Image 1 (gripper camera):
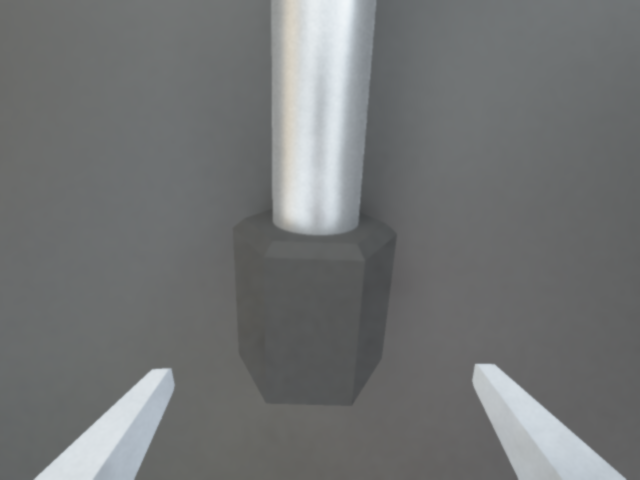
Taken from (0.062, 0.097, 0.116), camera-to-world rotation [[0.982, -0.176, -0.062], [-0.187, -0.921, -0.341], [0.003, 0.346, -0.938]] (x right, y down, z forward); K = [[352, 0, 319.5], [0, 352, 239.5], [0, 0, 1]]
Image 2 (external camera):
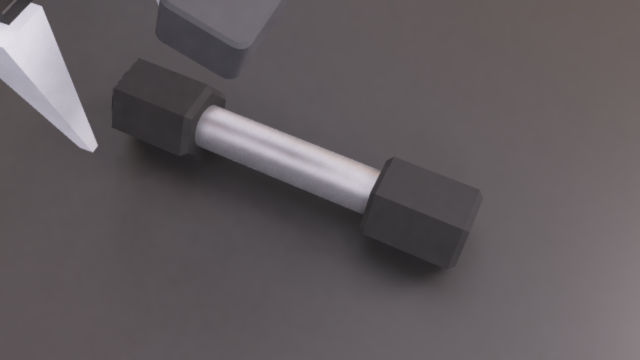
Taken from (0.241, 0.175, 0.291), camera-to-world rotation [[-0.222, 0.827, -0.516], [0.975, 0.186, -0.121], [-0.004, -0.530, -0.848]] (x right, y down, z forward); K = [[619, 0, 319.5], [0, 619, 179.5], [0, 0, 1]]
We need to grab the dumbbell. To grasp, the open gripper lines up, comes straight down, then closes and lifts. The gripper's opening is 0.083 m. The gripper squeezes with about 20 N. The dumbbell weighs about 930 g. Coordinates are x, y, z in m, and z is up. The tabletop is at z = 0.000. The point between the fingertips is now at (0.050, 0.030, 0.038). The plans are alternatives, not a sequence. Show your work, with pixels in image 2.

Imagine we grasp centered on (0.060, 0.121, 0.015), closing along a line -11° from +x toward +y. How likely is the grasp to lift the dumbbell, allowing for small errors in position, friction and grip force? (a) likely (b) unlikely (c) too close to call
Open fingertips: (265, 217) and (330, 100)
Their height above the table: 0.015 m
Way in: clear.
The fingers overlap it by 0.017 m from their tips.
Width at the pads: 0.023 m
Once gripped, the pads press on it head-on.
Weight: about 930 g
Center of mass: (288, 158), 0.003 m horizontally from the middle of where it's gripped
The pads can hold that.
Answer: a

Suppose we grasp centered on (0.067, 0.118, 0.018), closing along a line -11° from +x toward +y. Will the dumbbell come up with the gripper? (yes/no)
Open fingertips: (254, 225) and (321, 105)
Their height above the table: 0.018 m
Way in: clear.
The fingers overlap it by 0.014 m from their tips.
Width at the pads: 0.023 m
Once gripped, the pads press on it head-on.
Weight: about 930 g
Center of mass: (288, 158), 0.002 m horizontally from the middle of where it's gripped
The pads can hold that.
Answer: yes
